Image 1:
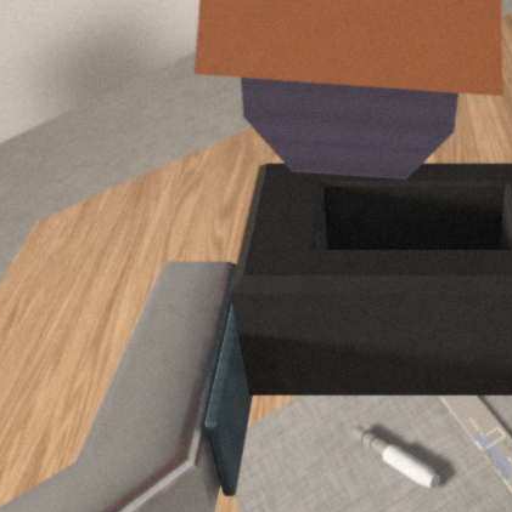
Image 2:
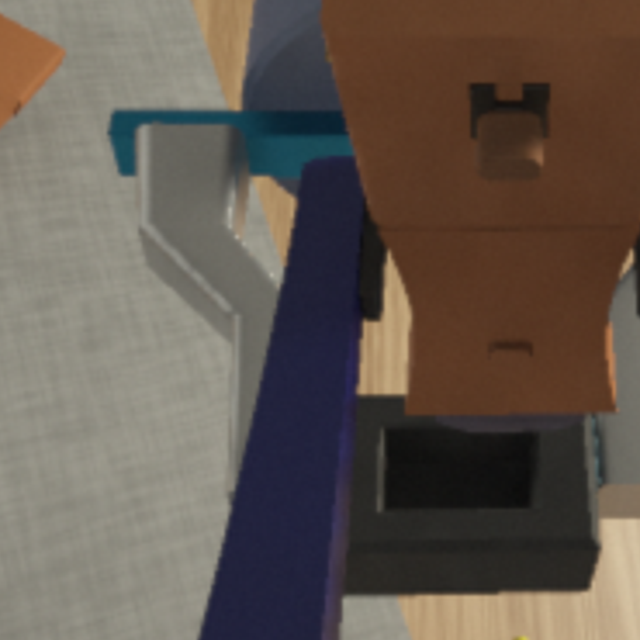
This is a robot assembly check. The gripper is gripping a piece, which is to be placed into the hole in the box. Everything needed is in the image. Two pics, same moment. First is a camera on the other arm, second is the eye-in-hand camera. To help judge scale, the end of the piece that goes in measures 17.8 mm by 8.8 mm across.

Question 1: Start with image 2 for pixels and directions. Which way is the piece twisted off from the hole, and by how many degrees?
Clockwise, 2°
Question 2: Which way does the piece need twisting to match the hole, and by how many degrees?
Counterclockwise, 2°
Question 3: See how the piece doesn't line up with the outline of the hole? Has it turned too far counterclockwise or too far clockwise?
clockwise
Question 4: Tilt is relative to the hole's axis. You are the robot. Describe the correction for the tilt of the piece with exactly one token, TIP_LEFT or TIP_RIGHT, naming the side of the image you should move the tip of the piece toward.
TIP_LEFT
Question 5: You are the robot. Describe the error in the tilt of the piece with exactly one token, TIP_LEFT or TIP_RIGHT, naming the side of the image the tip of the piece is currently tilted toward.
TIP_RIGHT
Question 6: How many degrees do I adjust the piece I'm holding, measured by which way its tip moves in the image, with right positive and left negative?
-4°
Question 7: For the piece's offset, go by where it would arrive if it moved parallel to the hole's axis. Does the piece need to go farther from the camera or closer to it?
Closer to the camera, by 3.9 mm.
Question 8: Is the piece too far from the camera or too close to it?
Too far from the camera, by 3.9 mm.
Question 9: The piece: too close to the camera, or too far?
Too far
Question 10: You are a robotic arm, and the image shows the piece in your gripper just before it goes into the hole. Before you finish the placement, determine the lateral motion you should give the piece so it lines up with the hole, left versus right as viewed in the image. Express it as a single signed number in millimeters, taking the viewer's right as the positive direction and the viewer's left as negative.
-5.7 mm
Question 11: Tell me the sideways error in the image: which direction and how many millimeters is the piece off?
Right, 5.7 mm
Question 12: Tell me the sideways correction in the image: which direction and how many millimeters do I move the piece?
Left, 5.7 mm
